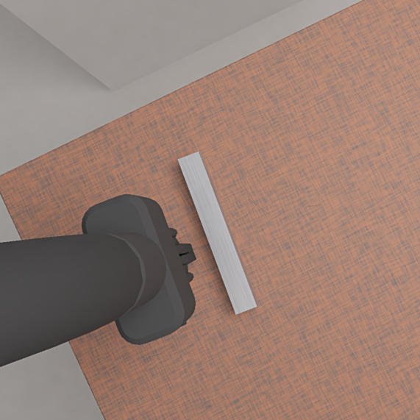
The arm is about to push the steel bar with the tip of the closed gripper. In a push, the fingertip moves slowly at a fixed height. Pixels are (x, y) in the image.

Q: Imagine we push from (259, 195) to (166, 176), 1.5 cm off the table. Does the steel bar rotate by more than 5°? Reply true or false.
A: true
